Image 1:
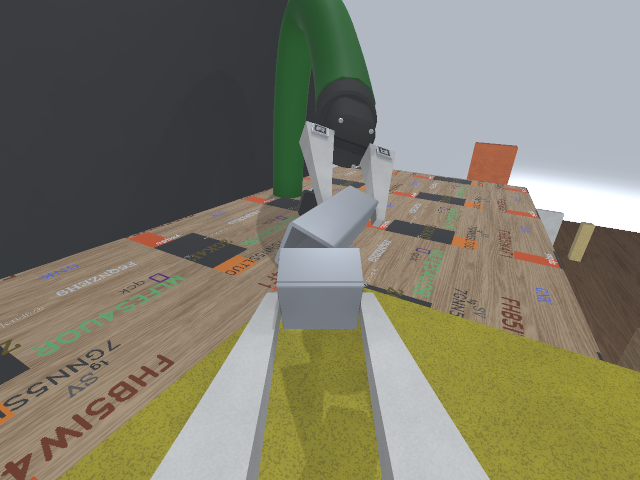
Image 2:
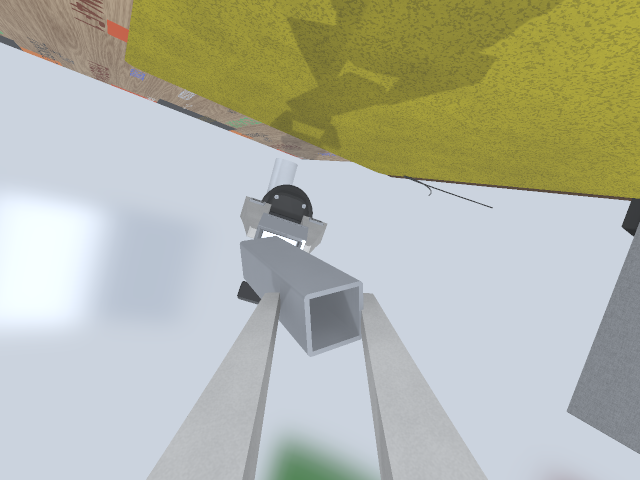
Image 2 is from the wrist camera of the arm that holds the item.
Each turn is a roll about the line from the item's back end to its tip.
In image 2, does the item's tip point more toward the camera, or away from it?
away

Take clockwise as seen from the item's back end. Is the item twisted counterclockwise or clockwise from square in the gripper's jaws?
counterclockwise

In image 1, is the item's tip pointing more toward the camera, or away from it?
toward
